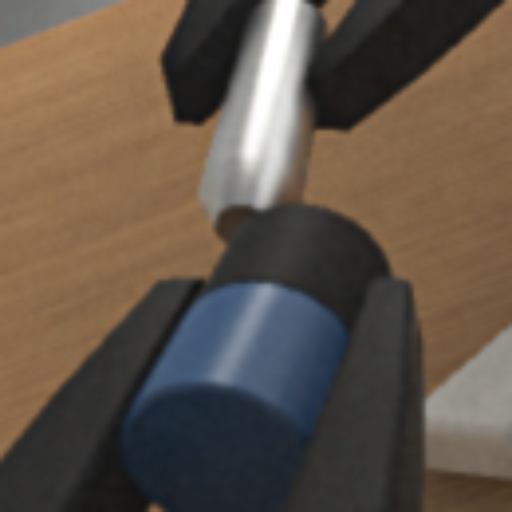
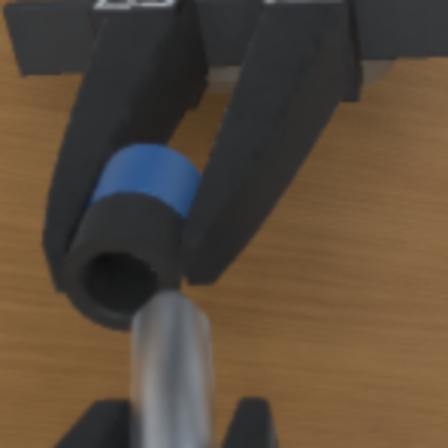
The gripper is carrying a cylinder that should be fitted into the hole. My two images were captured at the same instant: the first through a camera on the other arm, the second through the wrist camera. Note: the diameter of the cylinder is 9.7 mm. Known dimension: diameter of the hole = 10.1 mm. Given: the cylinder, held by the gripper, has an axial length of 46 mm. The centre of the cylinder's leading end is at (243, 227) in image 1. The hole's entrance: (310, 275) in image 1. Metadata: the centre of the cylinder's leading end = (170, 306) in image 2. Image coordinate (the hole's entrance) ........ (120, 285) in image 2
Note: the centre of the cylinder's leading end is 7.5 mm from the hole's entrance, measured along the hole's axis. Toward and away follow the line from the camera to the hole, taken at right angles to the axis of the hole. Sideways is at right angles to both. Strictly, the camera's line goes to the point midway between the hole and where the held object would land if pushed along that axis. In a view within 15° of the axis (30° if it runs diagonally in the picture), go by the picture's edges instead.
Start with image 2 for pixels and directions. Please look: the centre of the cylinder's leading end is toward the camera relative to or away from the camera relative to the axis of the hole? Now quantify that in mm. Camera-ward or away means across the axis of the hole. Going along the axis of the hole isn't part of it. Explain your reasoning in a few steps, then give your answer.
Image 2: tip at (170, 306), hole at (120, 285)
Image 1: tip at (243, 227), hole at (310, 275)
Let g be the gap along the axis, d the offset away from image 2's camera, and s the offset to the right in image 2
s ≈ 7.0 mm
In image 2 it looks 0.3 mm out along the axis: 0.56 g + 0.83 d - 0.03 s = 0.3
In image 1 it looks 1.5 mm out along the axis: 0.58 g - 0.43 d - 0.69 s = 1.5
Solving: g = 7.6 mm, d = -4.5 mm
Final answer: toward, 4.5 mm

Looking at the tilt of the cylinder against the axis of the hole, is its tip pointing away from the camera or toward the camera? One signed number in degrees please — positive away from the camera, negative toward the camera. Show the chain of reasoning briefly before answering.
Tip at (170, 306)
30 mm back along its center line: (173, 439)
If it were straight, that would be at (129, 444)
The difference has a component of 15.2 px toward the camera
At about 6.56 px/mm, that's 15.2 / 6.56 = 2.3 mm
Its tail end leans asin(2.3 / 30) = 4° that way, so its tip points away from the camera
Final answer: 4

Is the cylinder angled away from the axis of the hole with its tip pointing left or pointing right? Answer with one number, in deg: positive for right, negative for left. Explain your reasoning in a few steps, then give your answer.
Tip at (170, 306)
30 mm back along its center line: (173, 439)
If it were straight, that would be at (129, 444)
The difference has a component of 40.3 px right
At about 9.01 px/mm, that's 40.3 / 9.01 = 4.5 mm
Its tail end leans asin(4.5 / 30) = 9° that way, so its tip points left
Final answer: -9
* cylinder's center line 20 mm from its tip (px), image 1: (265, 135)
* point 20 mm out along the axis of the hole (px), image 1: (359, 174)
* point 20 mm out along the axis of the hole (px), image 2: (90, 368)
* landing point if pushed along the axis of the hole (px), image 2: (179, 277)
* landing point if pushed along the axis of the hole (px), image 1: (220, 267)
